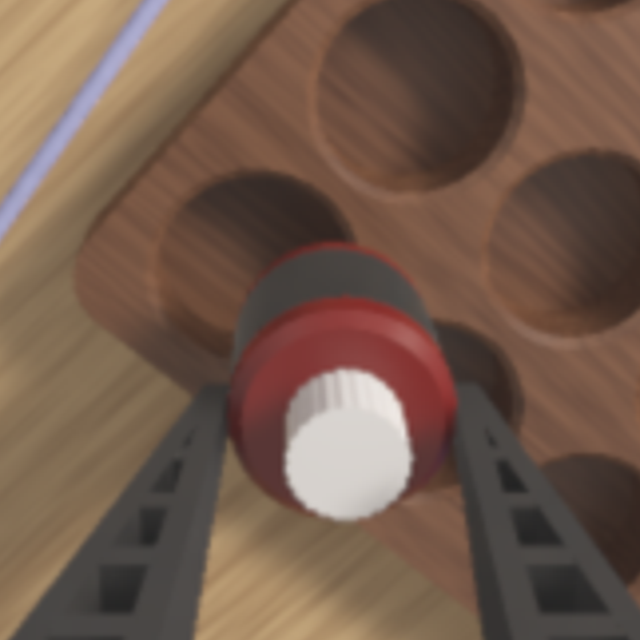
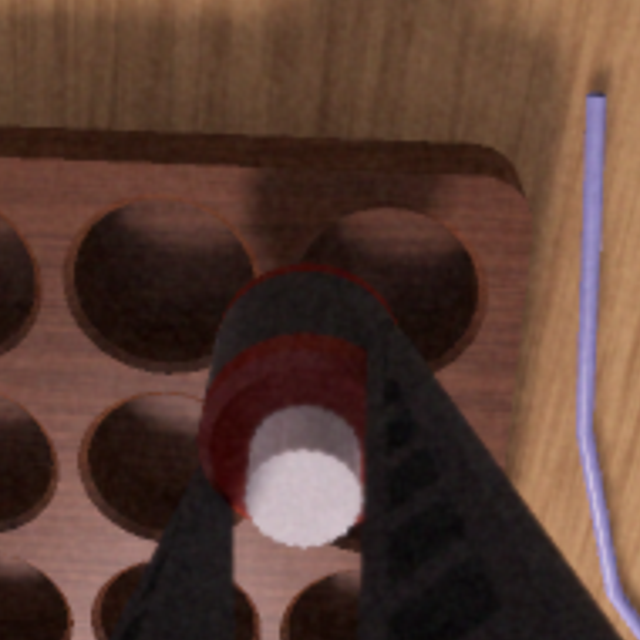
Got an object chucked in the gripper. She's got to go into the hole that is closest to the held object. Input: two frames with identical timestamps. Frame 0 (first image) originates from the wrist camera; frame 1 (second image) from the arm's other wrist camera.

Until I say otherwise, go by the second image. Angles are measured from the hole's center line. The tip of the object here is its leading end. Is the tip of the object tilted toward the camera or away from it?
away

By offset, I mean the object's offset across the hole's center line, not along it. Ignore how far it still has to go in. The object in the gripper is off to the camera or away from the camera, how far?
Away from the camera, 3.6 mm.

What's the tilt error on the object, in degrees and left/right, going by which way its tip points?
2° left

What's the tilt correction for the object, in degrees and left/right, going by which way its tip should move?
2° right

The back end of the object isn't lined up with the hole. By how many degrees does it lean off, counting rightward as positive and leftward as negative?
+2°

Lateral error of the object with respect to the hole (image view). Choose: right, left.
Left
